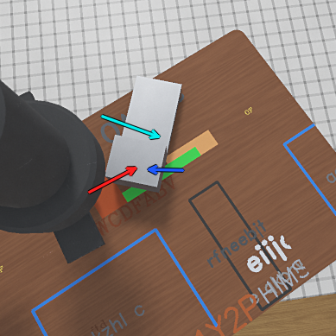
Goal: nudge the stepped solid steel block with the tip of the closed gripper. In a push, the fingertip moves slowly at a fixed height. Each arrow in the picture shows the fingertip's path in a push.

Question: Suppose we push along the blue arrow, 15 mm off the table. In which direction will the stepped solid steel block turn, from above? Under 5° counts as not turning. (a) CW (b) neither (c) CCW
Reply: a
